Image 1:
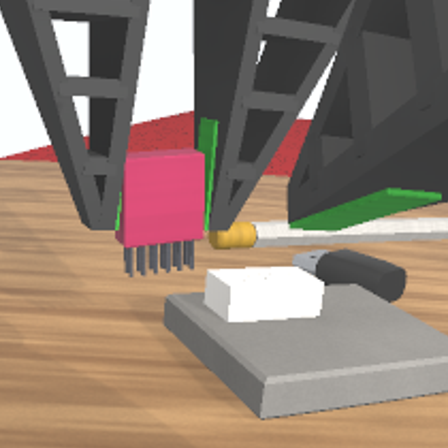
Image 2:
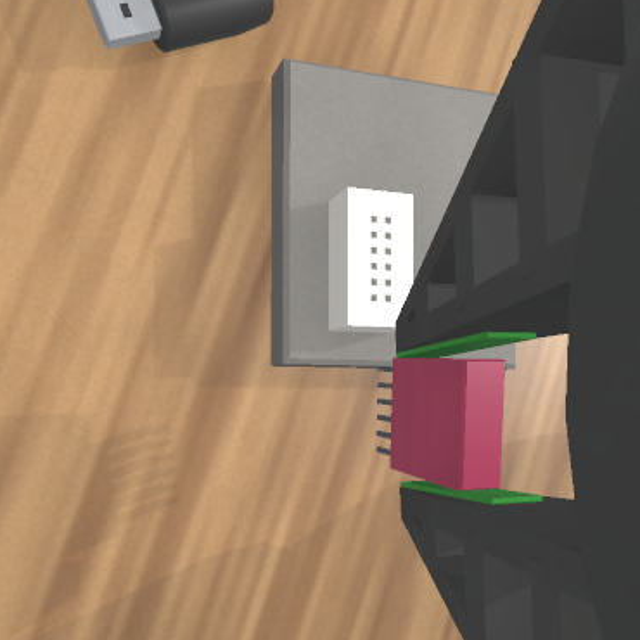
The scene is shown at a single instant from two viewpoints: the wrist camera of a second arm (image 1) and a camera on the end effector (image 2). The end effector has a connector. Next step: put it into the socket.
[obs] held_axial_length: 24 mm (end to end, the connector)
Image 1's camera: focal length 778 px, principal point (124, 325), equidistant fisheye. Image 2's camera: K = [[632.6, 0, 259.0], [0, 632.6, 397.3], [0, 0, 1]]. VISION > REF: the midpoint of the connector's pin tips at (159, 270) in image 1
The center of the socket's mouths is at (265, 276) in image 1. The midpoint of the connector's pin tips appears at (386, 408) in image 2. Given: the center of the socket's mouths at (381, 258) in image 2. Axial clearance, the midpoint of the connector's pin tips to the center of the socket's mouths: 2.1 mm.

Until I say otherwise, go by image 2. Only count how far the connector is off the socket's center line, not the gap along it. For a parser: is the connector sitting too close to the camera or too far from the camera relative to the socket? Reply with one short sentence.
It is too close to the camera.

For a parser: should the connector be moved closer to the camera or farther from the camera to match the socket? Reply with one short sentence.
It should be moved farther from the camera.
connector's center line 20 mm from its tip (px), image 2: (465, 422)

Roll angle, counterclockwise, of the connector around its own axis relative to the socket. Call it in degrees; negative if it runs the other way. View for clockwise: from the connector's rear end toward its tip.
+1

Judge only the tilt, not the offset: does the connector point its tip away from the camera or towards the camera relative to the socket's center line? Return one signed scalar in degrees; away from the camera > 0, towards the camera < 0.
-1
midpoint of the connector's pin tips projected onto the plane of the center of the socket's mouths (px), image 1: (158, 280)
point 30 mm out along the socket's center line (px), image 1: (280, 134)

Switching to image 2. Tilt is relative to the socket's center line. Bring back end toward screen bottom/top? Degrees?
Toward screen top, 5°

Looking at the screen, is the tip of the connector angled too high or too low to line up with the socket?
Too high
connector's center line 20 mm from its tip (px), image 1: (159, 172)
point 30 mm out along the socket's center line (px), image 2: (503, 201)
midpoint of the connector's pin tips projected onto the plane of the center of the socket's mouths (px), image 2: (379, 408)
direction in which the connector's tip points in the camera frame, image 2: [-0.32, -0.07, 0.95]

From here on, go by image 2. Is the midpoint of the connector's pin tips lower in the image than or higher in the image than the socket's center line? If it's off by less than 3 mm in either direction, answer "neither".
lower

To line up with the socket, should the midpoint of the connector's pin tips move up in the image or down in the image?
up
